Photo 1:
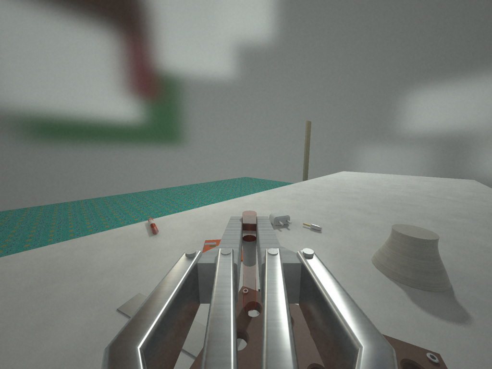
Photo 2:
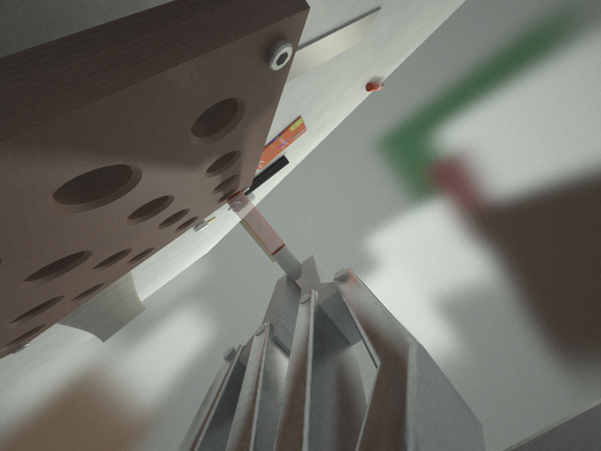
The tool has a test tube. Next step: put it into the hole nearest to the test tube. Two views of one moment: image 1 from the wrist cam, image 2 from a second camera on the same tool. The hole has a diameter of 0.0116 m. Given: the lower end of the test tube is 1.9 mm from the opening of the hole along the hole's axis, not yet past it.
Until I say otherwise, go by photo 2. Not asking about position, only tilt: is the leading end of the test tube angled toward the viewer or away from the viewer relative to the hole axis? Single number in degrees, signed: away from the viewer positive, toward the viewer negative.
0.0
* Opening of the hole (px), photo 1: (253, 308)
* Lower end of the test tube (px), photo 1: (249, 306)
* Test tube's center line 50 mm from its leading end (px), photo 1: (249, 247)
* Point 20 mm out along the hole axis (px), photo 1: (253, 286)
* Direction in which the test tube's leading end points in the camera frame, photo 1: [0.00, 0.98, 0.18]
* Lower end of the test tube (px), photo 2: (233, 195)
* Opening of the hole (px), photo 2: (227, 196)
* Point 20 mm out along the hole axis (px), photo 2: (251, 225)
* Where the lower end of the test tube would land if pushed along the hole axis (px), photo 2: (231, 192)
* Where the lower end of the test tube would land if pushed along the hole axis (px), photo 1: (249, 308)
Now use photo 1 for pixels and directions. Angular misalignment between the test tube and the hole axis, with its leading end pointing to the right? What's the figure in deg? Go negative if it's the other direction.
0.0
